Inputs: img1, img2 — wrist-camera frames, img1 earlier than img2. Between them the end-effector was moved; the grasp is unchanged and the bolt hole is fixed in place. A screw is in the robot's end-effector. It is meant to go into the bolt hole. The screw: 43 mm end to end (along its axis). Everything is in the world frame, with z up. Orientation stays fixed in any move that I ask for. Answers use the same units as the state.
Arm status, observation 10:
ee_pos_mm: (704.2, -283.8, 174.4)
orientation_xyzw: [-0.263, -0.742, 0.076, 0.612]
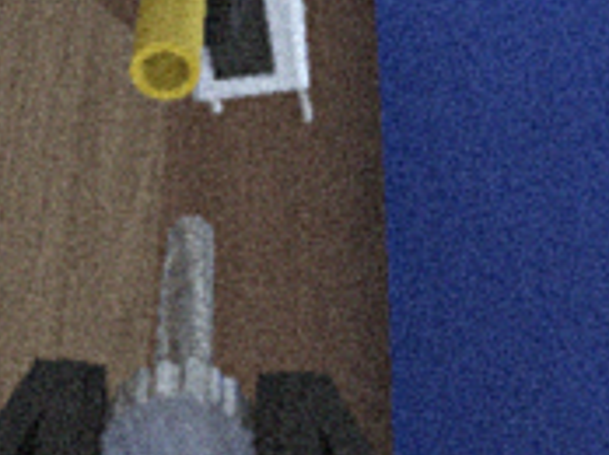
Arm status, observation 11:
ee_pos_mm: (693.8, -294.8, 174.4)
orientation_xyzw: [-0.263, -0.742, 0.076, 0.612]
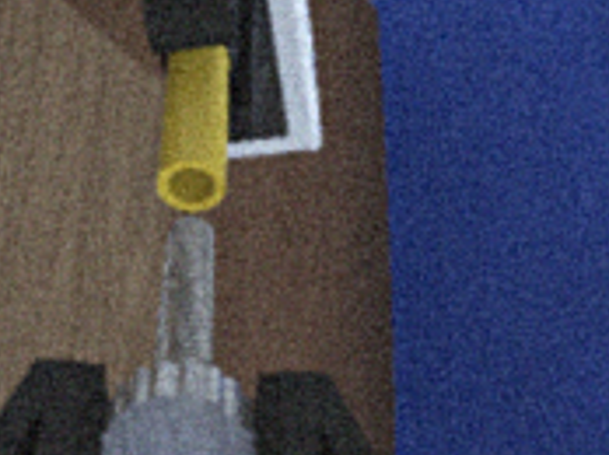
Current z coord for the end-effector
174.4
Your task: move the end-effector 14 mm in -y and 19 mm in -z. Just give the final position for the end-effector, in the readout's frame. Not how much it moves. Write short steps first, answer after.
Now at (693.8, -294.8, 174.4)
Move by (0.0, -14.0, -19.0)
x: 693.8 + 0.0 = 693.8
y: -294.8 - 14.0 = -308.8
z: 174.4 - 19.0 = 155.4
Answer: (693.8, -308.8, 155.4)
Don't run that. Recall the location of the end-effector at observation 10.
(704.2, -283.8, 174.4)
